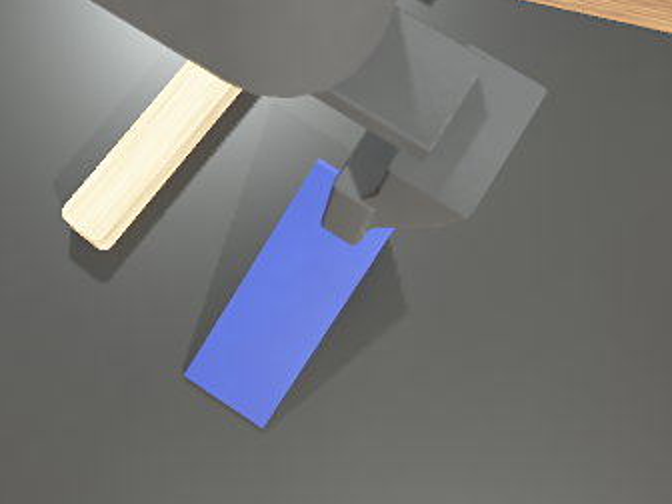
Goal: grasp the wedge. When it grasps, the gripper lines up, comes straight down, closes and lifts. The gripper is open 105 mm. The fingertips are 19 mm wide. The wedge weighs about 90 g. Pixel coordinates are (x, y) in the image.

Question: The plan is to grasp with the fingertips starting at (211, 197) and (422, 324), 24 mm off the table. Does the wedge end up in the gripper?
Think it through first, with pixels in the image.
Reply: Way in: clear.
The fingers overlap it by 10 mm from their tips.
Width at the pads: 41 mm
Once gripped, the pads press on it head-on.
Weight: about 90 g
Center of mass: (308, 271), 5 mm horizontally from the middle of where it's gripped
The pads can hold that.
Answer: Yes
